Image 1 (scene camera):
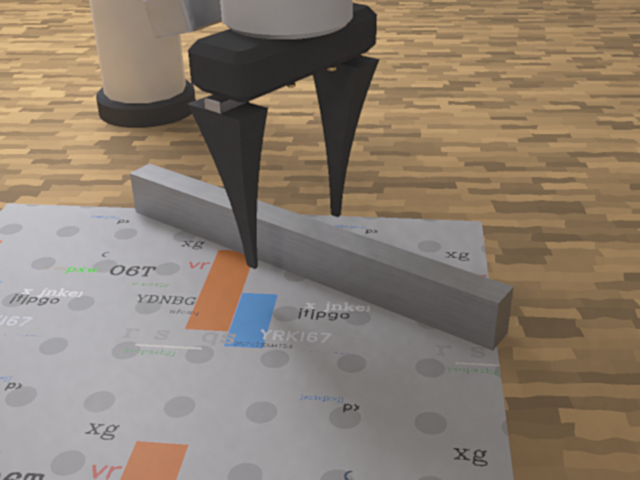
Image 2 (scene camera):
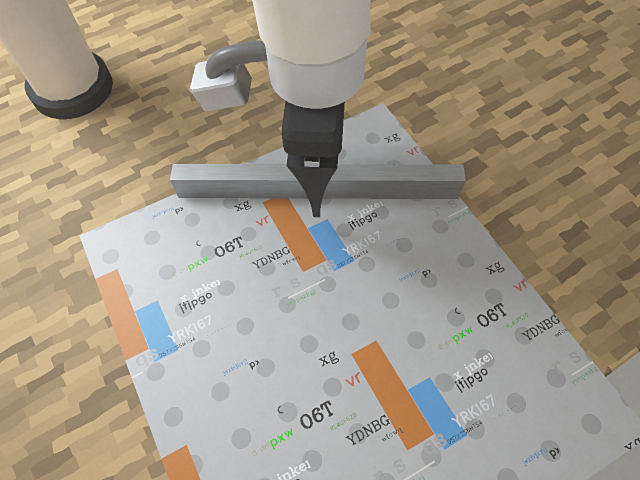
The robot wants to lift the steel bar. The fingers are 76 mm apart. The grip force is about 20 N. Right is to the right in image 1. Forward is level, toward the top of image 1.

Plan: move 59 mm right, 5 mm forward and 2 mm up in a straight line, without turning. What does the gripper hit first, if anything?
The steel bar
